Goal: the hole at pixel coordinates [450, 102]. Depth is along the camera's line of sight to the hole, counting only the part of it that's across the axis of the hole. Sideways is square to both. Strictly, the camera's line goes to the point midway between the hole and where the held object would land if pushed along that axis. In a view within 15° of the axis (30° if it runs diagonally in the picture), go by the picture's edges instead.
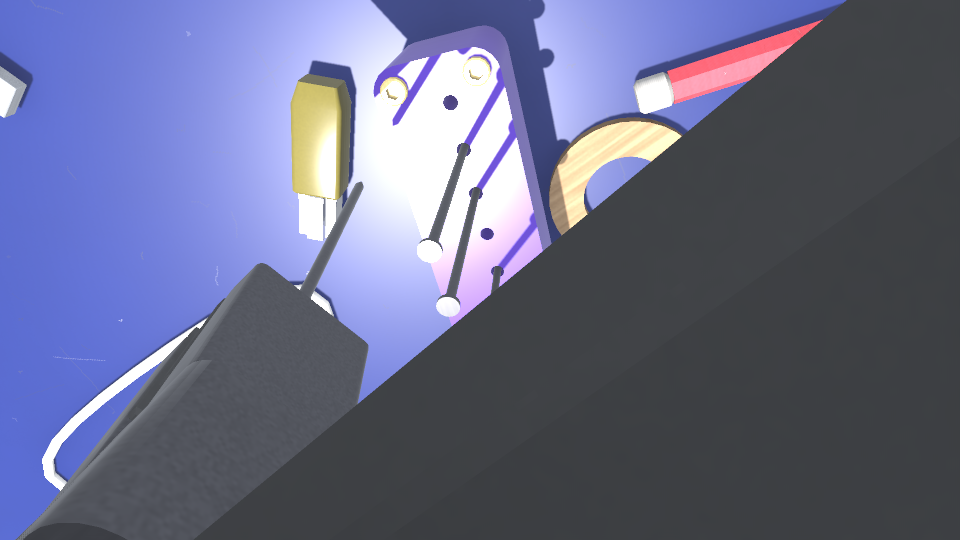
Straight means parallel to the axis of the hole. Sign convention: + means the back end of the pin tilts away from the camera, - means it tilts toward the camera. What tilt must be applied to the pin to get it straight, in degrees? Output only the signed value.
+6

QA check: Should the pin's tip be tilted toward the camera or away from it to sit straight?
The tip should be tilted 6° toward the camera.

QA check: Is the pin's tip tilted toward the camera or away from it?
The tip is tilted 6° away from the camera.

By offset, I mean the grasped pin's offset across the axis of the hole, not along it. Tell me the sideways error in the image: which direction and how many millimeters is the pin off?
Left, 8.3 mm

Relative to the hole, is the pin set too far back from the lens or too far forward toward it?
Too far back from the lens, 20.4 mm.

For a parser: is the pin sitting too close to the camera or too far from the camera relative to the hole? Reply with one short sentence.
It is too far from the camera.

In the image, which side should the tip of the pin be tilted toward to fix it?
Right

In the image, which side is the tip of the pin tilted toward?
Left
